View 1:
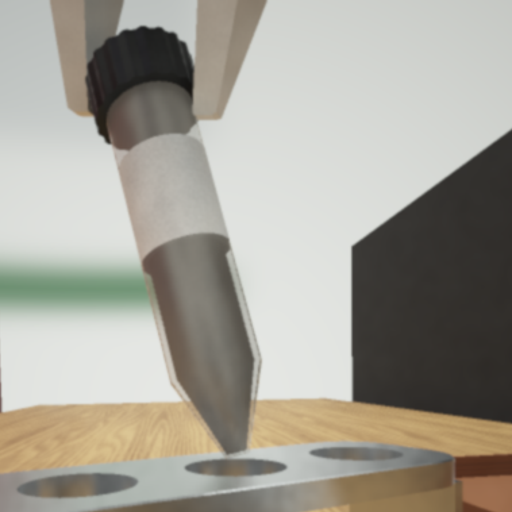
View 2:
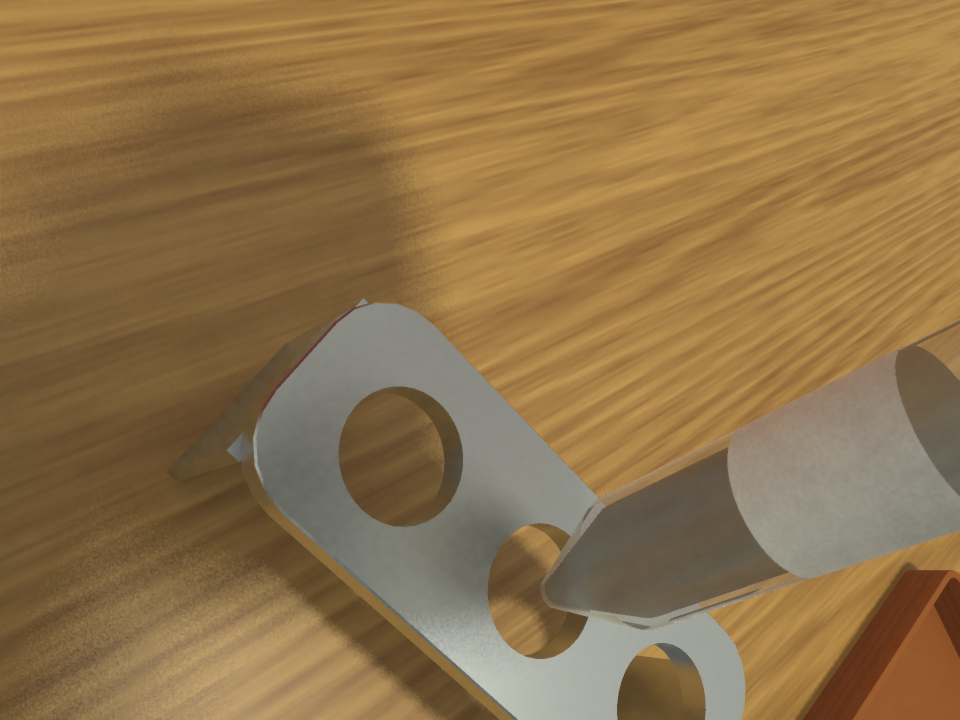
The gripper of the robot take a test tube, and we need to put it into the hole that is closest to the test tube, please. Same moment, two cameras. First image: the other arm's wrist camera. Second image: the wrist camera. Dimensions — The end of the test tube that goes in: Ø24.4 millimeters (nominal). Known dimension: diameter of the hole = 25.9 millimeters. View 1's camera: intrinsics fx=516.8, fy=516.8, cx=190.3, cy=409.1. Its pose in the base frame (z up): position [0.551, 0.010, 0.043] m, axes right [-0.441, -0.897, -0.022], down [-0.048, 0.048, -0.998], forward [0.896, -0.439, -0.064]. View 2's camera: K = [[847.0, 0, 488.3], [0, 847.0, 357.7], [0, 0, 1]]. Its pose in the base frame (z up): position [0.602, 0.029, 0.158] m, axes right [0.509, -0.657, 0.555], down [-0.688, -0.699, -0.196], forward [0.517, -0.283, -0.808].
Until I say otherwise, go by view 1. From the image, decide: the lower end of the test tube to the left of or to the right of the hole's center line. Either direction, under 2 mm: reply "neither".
neither

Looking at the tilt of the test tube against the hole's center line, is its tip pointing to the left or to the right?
Right

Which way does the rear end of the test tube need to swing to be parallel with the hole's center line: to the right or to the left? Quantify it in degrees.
Right, 13°

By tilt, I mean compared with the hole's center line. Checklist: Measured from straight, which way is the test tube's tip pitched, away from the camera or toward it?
The tip is pitched 10° toward the camera.

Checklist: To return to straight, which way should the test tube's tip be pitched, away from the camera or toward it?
The tip should be pitched 10° away from the camera.

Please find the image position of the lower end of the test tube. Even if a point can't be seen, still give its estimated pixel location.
(237, 455)

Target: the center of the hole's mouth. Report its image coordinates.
(235, 466)

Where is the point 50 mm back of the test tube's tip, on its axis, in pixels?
(190, 271)

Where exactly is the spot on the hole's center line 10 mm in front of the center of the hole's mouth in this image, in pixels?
(234, 427)

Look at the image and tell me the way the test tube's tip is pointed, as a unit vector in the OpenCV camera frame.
[0.24, 0.96, -0.13]

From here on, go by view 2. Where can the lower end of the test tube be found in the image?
(552, 592)

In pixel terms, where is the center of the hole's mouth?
(542, 589)

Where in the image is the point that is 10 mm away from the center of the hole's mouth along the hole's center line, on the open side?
(574, 591)

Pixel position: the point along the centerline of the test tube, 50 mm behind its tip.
(759, 507)

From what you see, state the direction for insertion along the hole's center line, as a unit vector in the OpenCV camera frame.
[-0.56, 0.20, 0.81]

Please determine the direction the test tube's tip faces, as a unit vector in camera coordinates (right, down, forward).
[-0.59, 0.45, 0.67]

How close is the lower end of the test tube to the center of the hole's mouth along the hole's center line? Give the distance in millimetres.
2.8 mm

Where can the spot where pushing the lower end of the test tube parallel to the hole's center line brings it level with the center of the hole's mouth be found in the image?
(543, 592)

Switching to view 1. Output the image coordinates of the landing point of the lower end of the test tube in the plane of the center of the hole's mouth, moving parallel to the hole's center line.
(237, 466)
